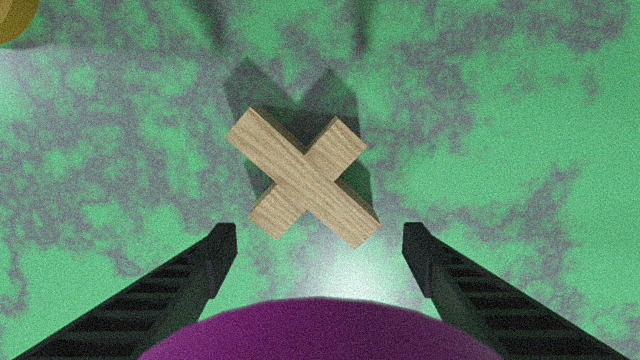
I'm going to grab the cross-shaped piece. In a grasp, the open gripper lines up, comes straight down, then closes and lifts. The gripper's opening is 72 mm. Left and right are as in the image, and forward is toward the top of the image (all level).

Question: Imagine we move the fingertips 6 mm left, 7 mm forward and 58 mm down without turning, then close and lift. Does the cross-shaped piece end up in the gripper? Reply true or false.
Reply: false
